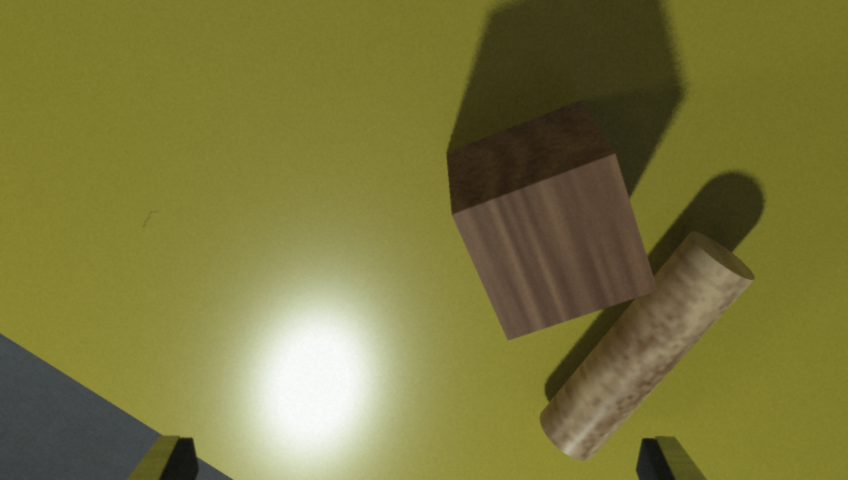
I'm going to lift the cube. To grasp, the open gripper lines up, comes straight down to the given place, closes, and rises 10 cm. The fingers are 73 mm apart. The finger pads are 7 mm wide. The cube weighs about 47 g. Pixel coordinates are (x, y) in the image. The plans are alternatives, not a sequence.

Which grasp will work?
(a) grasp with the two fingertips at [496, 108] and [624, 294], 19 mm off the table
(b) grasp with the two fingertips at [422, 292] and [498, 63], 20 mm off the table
(a)

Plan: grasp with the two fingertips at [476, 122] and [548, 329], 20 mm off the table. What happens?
It's held firmly, and lifts cleanly.

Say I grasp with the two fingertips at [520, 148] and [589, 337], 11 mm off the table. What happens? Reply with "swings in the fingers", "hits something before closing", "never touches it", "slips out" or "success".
hits something before closing

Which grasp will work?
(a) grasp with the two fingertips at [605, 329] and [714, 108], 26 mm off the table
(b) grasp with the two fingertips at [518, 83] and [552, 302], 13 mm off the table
(b)

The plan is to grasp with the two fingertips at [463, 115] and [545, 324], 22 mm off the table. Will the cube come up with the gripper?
Yes

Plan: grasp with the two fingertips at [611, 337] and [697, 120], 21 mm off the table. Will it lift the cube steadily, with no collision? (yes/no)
no

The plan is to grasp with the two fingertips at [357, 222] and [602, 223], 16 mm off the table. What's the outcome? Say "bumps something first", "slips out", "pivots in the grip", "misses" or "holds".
bumps something first

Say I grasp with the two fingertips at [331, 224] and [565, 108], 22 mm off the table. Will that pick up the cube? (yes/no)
no

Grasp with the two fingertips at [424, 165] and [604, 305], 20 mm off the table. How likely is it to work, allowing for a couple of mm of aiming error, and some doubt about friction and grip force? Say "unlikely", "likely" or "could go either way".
could go either way
